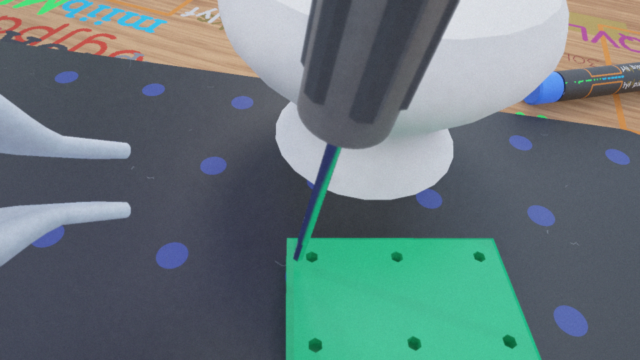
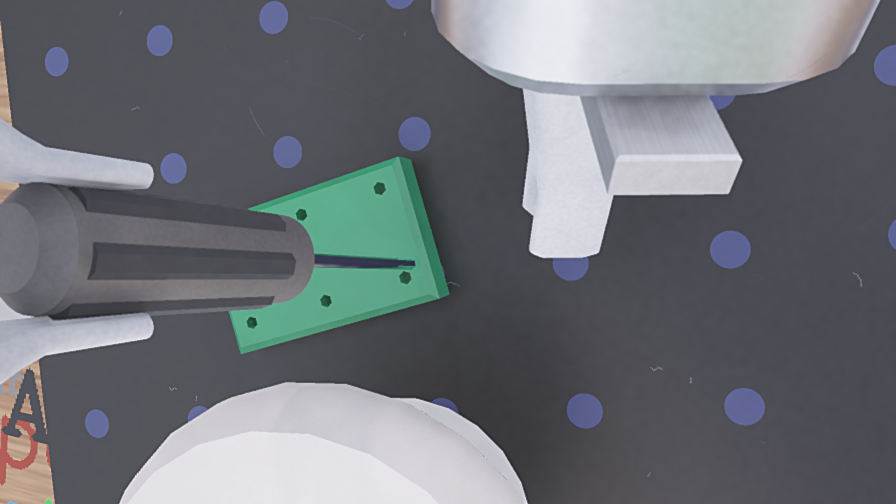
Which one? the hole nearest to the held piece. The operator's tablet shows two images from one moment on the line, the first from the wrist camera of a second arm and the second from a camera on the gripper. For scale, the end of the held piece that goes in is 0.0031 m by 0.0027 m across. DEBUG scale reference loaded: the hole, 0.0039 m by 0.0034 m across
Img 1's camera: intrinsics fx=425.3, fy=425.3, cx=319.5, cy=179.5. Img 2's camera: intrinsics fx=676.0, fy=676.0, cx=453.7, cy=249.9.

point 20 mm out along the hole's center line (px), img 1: (316, 214)
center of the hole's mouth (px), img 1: (311, 256)
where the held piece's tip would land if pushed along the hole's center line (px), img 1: (297, 265)
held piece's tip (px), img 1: (297, 257)
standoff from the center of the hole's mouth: 4.5 mm
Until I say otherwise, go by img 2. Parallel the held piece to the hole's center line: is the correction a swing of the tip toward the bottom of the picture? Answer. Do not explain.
no
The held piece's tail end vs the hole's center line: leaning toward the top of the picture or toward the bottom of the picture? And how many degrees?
up, 7°
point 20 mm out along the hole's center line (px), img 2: (379, 284)
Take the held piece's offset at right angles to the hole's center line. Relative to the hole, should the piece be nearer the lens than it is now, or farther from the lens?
Farther
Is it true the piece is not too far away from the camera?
Yes
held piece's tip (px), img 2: (411, 264)
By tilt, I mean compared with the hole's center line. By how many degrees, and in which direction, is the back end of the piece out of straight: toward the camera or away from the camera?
7°, away from the camera
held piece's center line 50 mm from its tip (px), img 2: (300, 259)
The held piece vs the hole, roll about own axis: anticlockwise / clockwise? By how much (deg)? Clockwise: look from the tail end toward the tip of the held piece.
clockwise, 4°
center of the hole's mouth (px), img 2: (405, 277)
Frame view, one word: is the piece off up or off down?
up
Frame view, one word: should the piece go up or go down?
down
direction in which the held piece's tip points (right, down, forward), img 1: [-0.19, 0.59, 0.79]
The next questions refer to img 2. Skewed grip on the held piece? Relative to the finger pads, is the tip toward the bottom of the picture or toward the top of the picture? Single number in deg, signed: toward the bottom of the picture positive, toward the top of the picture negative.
2
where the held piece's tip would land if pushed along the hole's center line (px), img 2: (416, 263)
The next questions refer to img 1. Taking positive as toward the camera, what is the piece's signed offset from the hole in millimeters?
+3.4 mm
